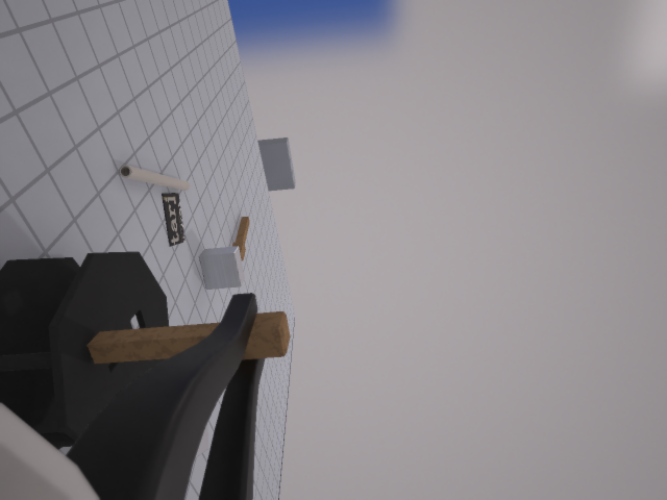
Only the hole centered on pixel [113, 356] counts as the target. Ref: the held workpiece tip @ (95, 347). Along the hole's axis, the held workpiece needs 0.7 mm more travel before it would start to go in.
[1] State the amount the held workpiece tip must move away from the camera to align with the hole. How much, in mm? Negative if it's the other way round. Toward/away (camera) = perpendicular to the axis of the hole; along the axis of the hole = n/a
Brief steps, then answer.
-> Leading end at (95, 347), hole at (113, 356)
Gap along the axis ≈ 0.7 mm
Pushed straight in, it lands at (93, 347)
Its miss has a component of 19.7 px toward the camera
Scale that way ≈ 1.67 px/mm
Offset = 19.7 / 1.67 = 11.8 mm
Answer: 11.8
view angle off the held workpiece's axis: 56°
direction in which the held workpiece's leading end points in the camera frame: [-0.99, 0.09, 0.07]
